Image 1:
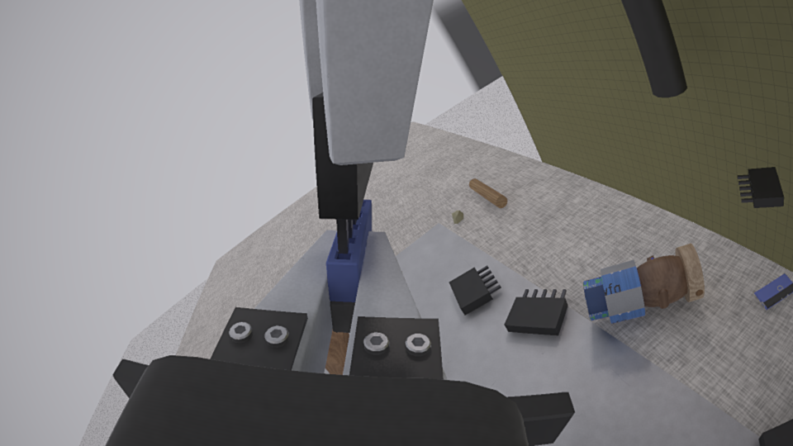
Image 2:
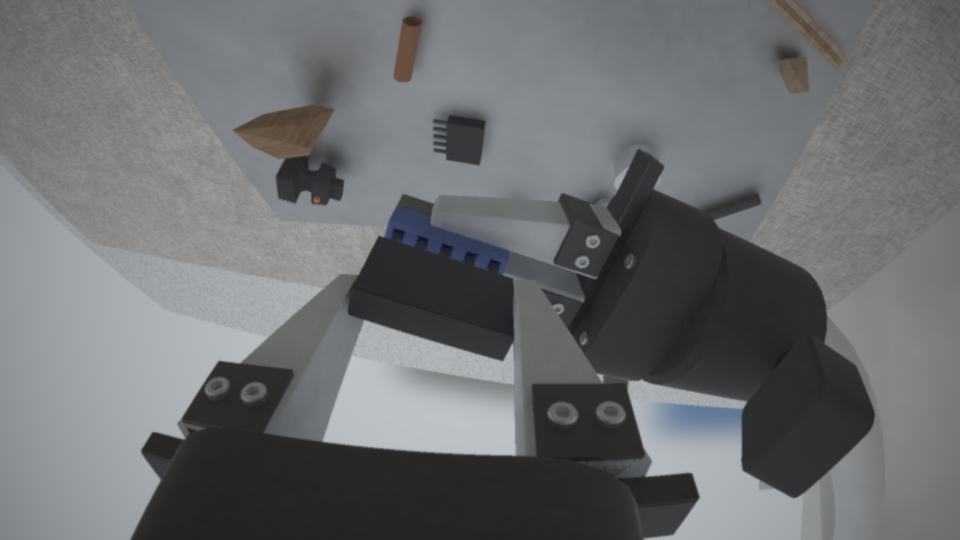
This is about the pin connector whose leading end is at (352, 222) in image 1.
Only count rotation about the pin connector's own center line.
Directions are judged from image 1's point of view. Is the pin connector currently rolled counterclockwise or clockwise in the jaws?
clockwise

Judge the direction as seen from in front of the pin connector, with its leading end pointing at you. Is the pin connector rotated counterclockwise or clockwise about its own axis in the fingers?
counterclockwise

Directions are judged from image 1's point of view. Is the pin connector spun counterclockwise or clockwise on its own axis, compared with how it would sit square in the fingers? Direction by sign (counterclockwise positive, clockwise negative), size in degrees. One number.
-19
